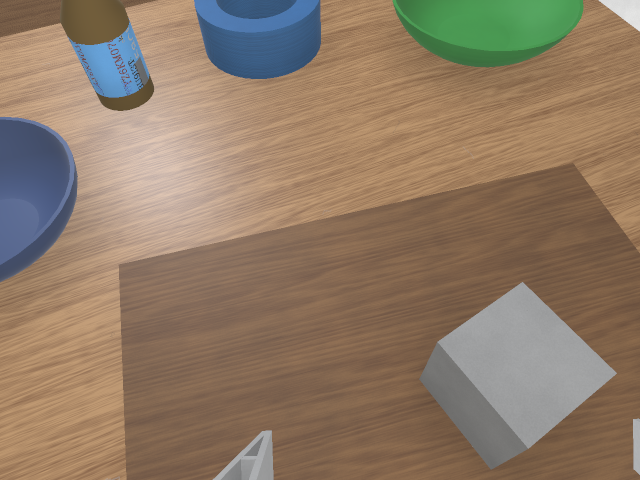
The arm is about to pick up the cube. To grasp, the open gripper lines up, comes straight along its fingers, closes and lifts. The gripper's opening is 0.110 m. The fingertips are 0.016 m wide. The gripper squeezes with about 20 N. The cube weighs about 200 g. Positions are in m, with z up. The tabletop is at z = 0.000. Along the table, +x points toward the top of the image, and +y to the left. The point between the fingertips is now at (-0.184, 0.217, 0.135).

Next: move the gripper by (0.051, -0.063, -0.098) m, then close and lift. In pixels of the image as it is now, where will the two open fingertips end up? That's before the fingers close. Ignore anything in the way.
(415, 383) and (623, 376)

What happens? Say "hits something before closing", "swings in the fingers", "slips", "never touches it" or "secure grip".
secure grip

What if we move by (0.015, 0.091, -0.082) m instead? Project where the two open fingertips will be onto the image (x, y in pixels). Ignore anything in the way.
(96, 452) and (332, 445)

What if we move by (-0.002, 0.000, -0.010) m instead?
(275, 466) and (618, 455)

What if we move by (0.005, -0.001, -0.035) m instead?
(284, 458) and (581, 449)
